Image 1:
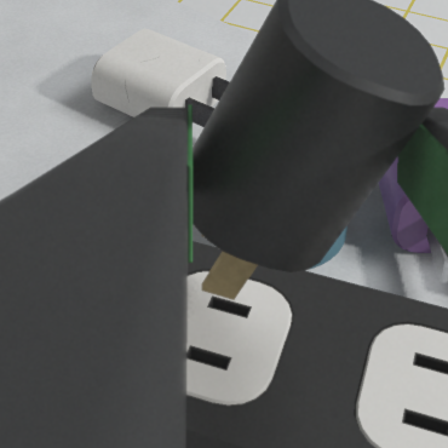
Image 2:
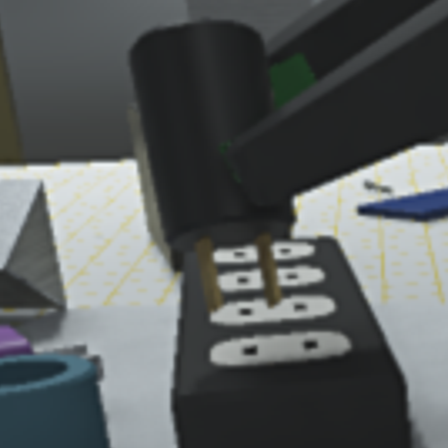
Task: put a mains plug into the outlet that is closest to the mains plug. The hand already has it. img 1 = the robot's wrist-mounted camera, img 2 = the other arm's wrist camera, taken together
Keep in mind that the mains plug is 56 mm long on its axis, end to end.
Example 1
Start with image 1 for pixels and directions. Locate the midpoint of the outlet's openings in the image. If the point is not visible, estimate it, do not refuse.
(219, 331)

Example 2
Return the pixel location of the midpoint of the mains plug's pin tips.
(216, 265)

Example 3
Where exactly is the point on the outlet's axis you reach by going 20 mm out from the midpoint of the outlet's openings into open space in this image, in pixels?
(224, 249)

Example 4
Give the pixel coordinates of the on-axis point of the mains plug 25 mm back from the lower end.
(276, 173)

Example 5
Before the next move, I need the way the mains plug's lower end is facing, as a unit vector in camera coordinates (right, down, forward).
[-0.39, 0.76, 0.52]

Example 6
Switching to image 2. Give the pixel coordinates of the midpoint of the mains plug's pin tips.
(246, 308)

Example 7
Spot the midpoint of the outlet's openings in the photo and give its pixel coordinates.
(280, 347)

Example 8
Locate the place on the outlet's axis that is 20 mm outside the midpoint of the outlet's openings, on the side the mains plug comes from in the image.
(268, 255)

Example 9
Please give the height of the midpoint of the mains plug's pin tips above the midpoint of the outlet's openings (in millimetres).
9.8

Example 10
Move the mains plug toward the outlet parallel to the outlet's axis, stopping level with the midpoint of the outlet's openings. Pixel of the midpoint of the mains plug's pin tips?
(252, 353)

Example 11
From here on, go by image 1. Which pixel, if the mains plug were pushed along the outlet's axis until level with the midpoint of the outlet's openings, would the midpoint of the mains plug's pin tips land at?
(214, 304)

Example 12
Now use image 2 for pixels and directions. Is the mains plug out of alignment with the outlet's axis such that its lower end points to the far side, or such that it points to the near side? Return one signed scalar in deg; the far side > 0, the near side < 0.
-22

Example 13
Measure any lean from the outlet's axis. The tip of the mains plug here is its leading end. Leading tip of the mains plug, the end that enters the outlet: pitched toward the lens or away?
Toward the lens

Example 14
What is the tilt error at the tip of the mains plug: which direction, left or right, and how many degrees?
Right, 3°

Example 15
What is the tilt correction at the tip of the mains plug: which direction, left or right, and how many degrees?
Left, 3°

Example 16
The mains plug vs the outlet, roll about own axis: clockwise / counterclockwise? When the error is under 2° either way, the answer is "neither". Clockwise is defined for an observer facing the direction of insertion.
Counterclockwise

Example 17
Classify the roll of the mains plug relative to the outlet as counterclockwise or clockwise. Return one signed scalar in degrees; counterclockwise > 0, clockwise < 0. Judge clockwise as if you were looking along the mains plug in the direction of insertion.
19

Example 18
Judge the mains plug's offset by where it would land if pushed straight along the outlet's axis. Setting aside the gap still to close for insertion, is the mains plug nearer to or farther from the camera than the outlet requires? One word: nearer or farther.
nearer

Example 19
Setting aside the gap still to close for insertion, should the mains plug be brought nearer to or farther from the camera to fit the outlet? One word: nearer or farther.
farther
